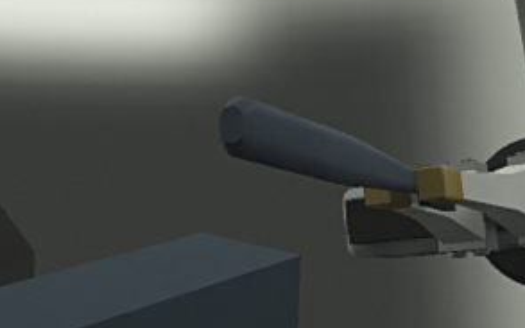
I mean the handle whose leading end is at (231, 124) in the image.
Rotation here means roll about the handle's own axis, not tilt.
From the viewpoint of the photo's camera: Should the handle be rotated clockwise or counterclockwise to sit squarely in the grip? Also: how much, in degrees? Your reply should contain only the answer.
4 deg counterclockwise

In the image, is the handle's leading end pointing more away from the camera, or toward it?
Toward
